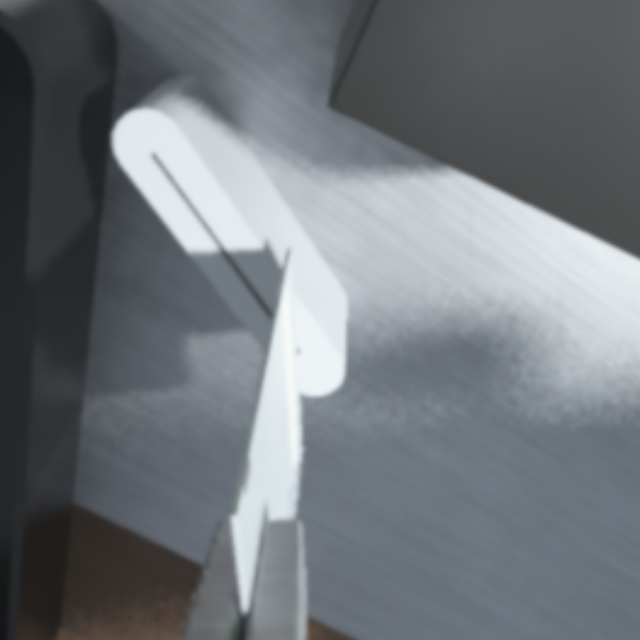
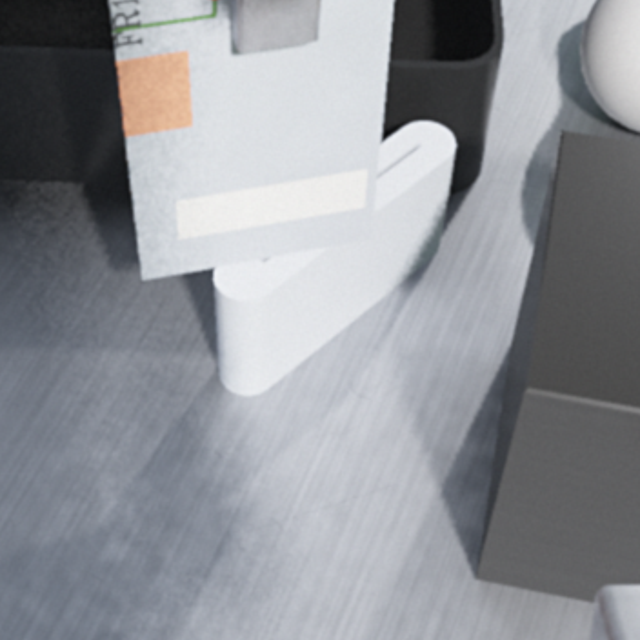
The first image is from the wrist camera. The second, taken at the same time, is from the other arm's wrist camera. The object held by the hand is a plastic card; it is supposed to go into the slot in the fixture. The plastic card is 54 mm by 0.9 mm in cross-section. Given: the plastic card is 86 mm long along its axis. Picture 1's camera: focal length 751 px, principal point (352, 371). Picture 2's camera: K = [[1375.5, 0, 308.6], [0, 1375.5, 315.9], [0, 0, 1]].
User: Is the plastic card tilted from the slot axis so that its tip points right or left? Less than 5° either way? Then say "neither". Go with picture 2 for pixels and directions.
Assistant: neither
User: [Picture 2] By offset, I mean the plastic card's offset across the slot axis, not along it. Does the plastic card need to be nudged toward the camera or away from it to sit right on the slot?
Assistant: Away from it
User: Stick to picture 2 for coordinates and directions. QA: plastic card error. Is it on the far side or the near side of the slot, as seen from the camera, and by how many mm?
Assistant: Near side, 18.8 mm
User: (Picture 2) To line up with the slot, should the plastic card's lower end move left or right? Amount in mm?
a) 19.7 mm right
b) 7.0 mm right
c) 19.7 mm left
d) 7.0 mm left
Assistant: a
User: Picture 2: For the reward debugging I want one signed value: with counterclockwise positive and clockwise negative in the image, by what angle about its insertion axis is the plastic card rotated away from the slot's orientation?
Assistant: -31°
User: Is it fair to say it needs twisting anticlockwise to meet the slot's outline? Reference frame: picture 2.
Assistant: Yes
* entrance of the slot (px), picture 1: (230, 260)
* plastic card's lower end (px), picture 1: (295, 356)
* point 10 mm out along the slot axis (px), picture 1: (223, 279)
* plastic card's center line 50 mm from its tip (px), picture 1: (275, 495)
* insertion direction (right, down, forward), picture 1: [0.01, -0.51, 0.86]
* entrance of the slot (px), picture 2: (343, 200)
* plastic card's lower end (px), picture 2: (258, 258)
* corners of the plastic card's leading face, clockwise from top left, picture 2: (148, 276), (364, 238), (365, 241), (148, 279)
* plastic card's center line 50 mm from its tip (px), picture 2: (256, 99)
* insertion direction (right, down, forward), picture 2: [-0.02, 0.61, 0.79]
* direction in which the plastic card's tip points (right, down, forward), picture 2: [-0.02, 0.61, 0.79]
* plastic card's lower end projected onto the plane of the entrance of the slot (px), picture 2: (258, 258)
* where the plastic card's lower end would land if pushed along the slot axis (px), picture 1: (295, 355)
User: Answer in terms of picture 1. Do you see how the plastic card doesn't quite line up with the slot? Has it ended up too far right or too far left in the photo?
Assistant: It's ended up too far right.
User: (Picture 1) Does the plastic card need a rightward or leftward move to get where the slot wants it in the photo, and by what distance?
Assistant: Leftward, 19.2 mm
